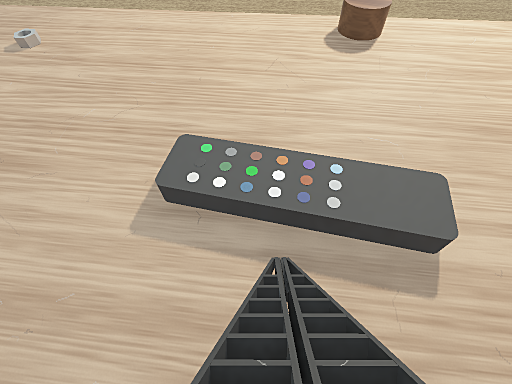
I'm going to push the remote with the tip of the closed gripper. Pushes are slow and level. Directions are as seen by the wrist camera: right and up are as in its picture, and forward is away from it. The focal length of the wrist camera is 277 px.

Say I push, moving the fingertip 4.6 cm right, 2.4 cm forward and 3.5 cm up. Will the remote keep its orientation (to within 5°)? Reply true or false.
false
